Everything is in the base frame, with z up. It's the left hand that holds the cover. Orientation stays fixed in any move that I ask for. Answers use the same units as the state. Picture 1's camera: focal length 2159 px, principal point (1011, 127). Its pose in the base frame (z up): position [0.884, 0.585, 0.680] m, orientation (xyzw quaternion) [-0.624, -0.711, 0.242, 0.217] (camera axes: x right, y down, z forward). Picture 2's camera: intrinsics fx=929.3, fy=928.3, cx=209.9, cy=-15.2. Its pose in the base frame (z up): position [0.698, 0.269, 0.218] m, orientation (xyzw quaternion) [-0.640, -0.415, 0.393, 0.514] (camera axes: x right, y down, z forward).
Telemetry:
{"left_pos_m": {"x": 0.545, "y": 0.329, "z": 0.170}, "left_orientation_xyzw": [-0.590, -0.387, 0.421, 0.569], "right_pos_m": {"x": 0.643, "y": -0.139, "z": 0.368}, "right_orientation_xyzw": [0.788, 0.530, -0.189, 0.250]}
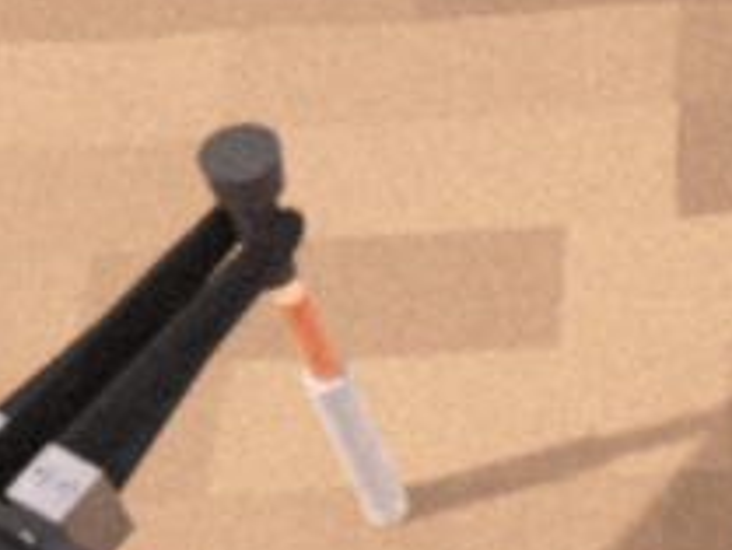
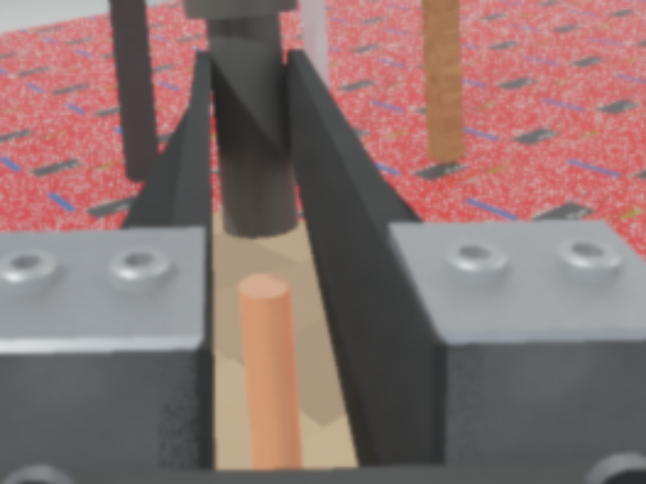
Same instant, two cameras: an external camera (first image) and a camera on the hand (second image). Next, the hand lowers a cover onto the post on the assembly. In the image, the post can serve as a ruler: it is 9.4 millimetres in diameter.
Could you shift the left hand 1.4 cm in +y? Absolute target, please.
{"x": 0.545, "y": 0.343, "z": 0.170}
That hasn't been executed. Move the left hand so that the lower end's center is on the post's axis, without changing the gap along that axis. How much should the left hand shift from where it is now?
{"x": -0.002, "y": 0.001, "z": 0.000}
